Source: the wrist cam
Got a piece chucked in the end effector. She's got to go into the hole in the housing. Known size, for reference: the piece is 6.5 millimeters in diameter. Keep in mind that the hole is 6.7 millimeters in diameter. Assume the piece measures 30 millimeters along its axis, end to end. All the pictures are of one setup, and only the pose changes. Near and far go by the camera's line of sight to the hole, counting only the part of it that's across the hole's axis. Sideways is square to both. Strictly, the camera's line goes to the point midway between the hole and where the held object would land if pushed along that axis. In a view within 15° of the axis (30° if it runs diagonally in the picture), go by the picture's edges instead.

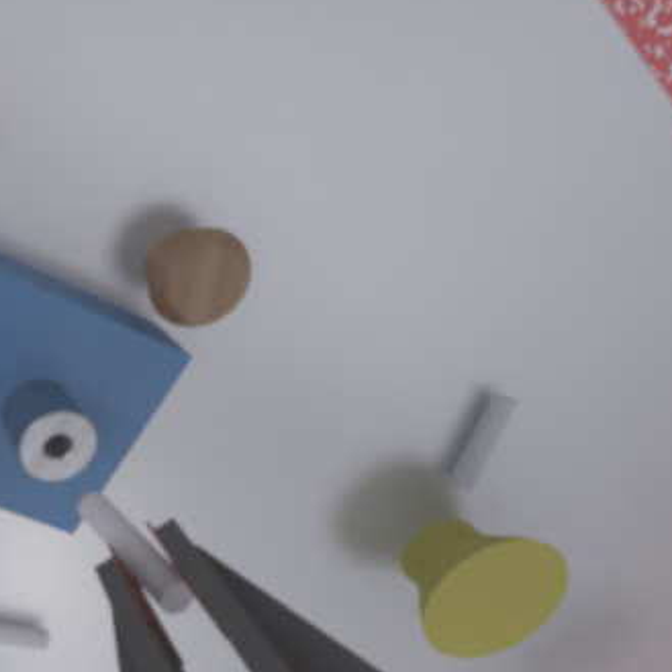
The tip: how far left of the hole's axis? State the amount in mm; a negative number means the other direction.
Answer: 0.0
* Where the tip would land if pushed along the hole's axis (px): [50, 435]
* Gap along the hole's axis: 27.8 mm

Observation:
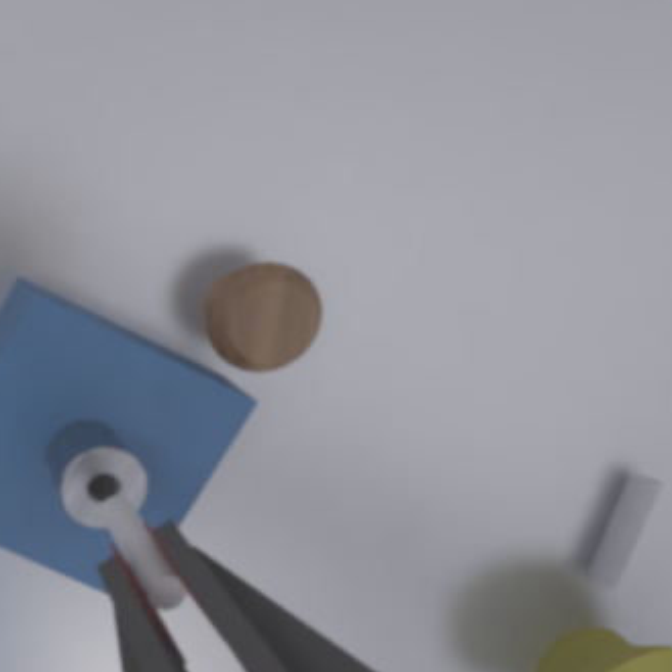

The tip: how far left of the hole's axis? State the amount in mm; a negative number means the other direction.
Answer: 0.0
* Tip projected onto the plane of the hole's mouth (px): [103, 489]
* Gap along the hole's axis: 9.7 mm

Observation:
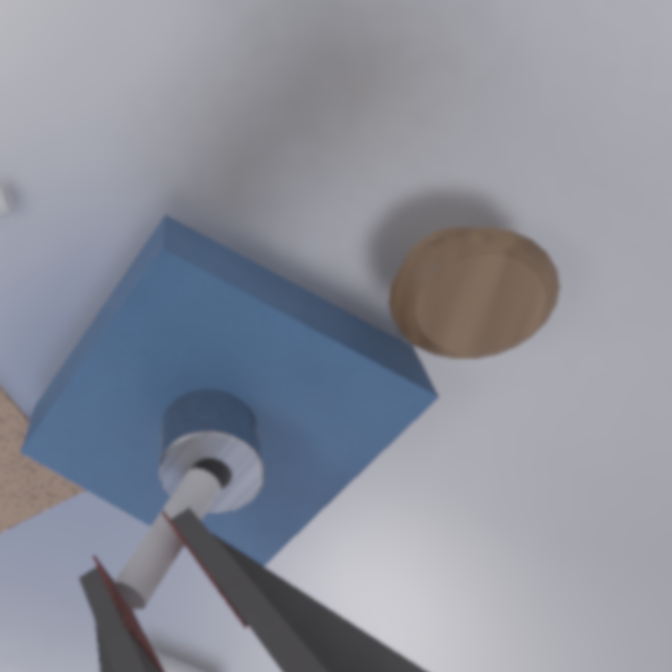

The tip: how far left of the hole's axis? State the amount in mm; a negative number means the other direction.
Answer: 1.3
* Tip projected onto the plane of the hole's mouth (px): [203, 477]
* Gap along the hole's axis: 1.6 mm

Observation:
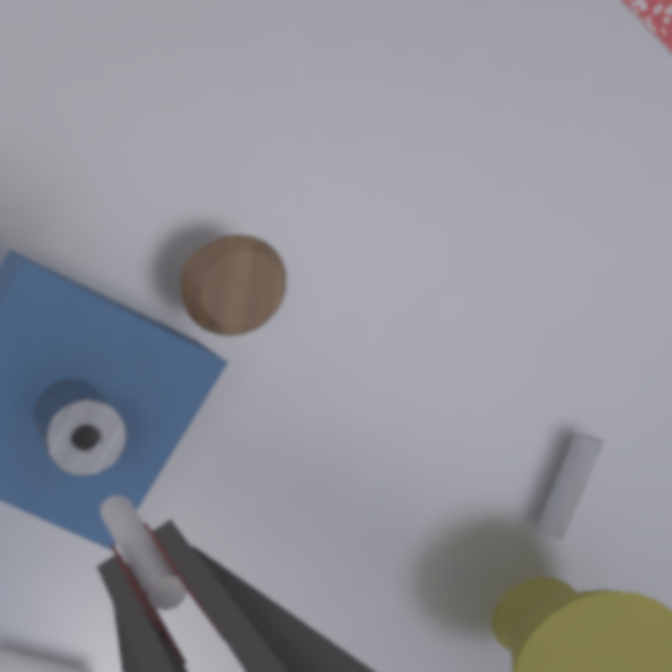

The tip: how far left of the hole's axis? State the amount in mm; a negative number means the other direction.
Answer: 0.8
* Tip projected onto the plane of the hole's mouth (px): [81, 453]
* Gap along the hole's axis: 29.2 mm

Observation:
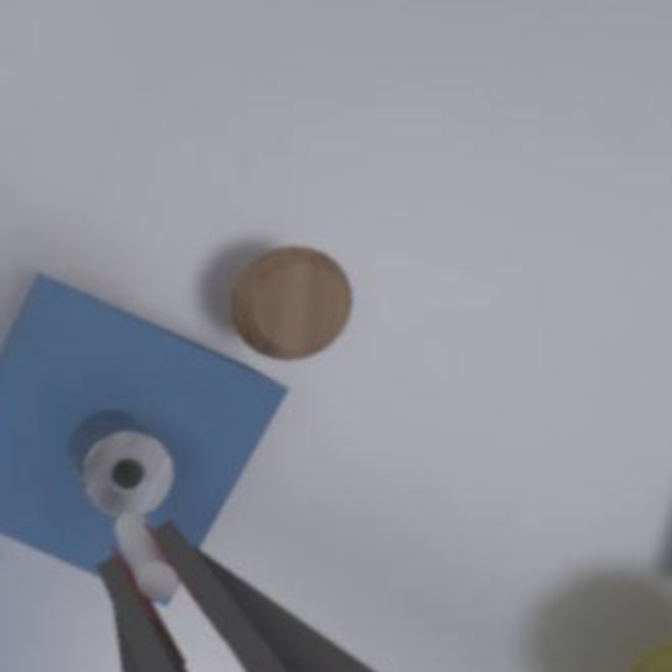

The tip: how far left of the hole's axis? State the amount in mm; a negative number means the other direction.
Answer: 0.4
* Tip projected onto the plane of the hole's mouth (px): [123, 514]
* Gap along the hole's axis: 6.8 mm

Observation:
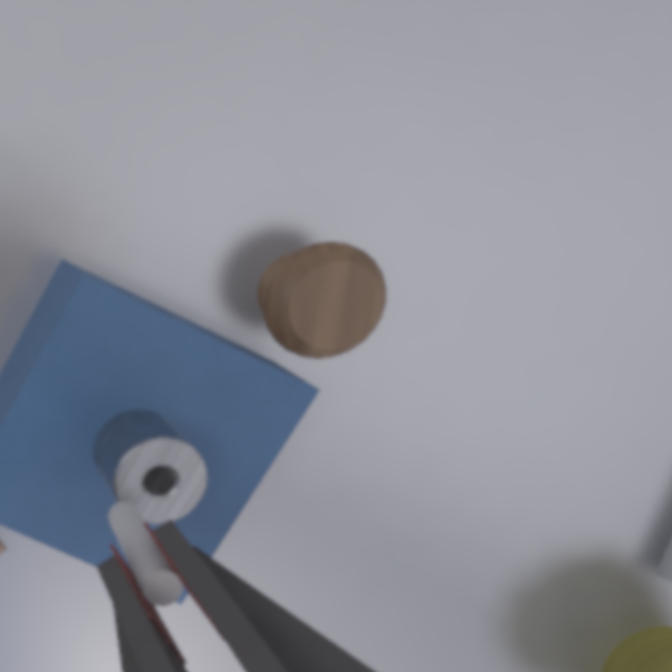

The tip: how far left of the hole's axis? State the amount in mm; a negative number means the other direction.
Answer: 9.8
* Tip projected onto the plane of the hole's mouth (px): [124, 515]
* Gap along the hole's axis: 0.5 mm

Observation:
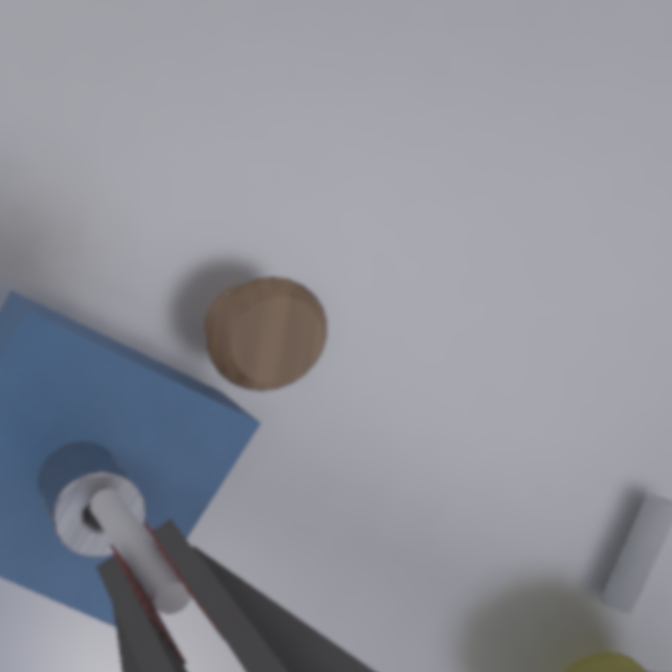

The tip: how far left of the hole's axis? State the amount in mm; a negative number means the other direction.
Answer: -2.4
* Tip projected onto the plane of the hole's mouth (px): [105, 501]
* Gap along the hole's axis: 0.6 mm

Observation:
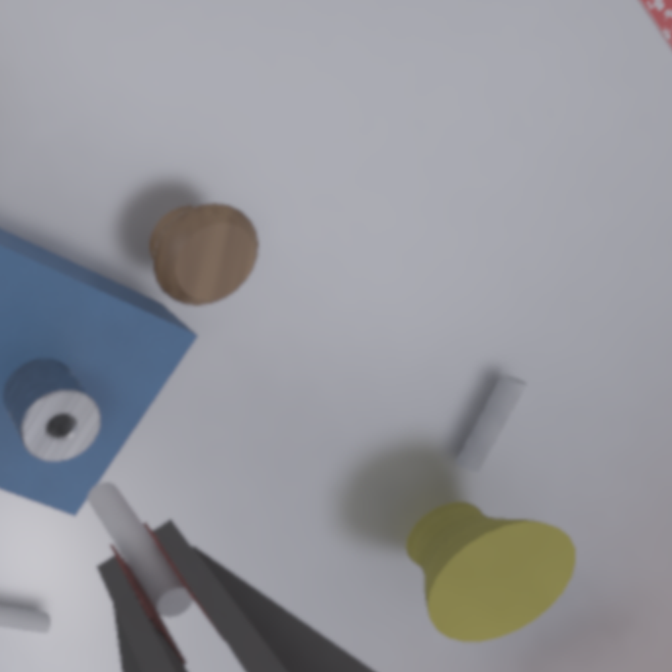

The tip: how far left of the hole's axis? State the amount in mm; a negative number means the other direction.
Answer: 0.0
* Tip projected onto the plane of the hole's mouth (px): [61, 427]
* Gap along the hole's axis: 26.5 mm
